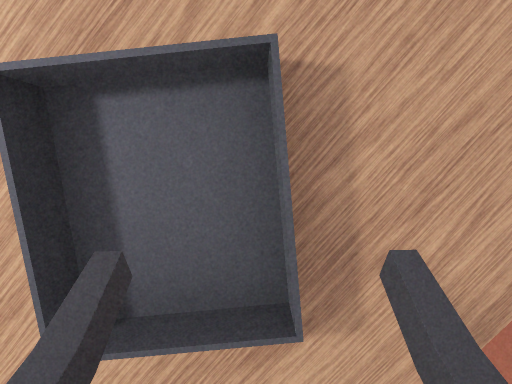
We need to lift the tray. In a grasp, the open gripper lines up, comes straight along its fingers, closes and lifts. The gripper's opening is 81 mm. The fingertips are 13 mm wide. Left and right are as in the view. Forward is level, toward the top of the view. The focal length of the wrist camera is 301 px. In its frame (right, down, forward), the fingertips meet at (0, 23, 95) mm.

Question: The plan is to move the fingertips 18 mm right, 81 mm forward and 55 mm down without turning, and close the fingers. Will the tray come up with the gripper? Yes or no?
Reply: No
